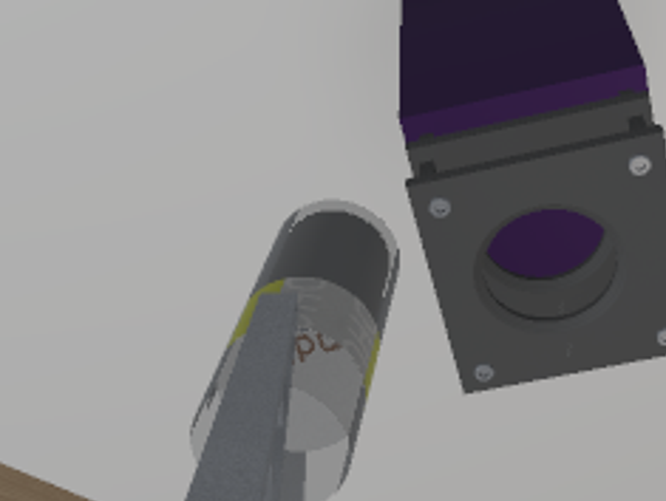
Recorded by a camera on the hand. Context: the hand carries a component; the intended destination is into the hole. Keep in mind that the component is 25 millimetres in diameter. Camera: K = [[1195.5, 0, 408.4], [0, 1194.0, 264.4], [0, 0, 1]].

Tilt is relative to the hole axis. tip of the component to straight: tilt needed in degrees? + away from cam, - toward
-3.9°
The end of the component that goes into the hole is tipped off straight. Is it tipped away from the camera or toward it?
away
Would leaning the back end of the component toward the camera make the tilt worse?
Yes
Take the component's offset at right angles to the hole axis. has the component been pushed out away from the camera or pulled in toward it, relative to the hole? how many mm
pulled in toward the camera, 8 mm
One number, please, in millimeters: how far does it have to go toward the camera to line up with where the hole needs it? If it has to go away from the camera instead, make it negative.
-8 mm
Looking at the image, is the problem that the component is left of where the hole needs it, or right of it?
It's left of it.
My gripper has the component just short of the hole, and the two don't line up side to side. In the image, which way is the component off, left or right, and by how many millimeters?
Left, 42 mm
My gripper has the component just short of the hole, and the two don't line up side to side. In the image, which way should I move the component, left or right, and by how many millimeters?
Right, 42 mm
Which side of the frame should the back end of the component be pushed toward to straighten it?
Right
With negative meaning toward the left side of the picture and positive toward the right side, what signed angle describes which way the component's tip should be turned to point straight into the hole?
-6.3°
